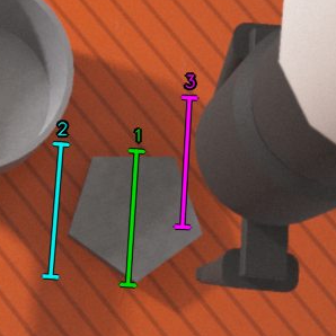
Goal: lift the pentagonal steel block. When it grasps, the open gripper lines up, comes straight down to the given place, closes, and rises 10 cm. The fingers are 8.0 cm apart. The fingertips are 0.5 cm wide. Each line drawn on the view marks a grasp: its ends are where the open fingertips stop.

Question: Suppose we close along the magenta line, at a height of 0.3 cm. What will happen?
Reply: A finger hits the pentagonal steel block on the way in.
